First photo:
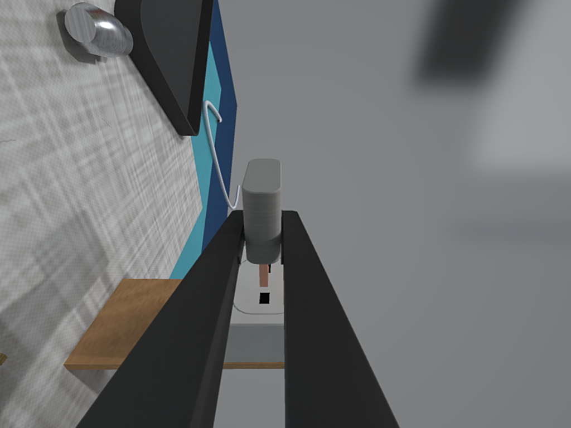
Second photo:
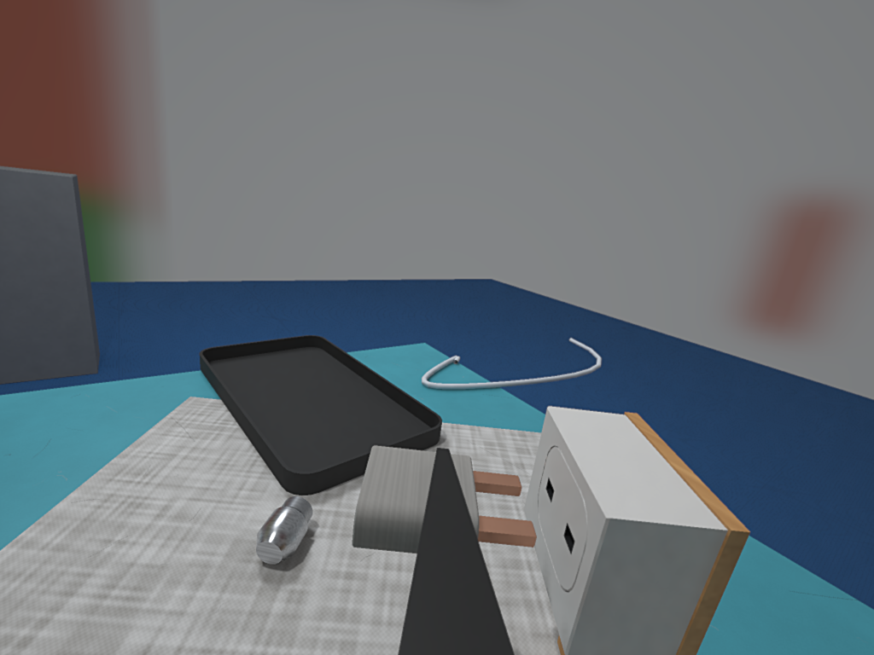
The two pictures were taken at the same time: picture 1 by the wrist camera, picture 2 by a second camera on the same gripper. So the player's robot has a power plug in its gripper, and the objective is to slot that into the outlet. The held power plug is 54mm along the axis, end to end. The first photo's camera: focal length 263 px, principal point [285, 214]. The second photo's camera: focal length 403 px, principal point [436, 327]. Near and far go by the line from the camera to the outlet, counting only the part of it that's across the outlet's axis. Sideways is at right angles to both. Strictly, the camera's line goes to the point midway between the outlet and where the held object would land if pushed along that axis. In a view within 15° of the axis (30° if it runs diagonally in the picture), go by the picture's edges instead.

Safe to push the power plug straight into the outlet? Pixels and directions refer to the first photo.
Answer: Yes. It's lined up and straight, so guide it straight in.
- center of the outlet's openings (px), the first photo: [265, 282]
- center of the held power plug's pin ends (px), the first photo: [265, 267]
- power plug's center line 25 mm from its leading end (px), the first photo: [264, 228]
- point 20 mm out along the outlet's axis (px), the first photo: [264, 254]
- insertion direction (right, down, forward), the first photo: [-0.03, 0.85, 0.52]
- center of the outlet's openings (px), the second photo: [558, 512]
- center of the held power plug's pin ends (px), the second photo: [526, 508]
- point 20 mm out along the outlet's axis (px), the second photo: [499, 505]
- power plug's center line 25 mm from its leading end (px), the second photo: [451, 500]
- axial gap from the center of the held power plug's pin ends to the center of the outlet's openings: 10.9 mm
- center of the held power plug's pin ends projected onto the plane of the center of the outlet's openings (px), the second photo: [558, 511]
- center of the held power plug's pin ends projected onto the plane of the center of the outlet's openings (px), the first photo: [265, 282]

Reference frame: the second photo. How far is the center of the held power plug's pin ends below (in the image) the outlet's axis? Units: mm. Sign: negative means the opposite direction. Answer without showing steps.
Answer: -0.2
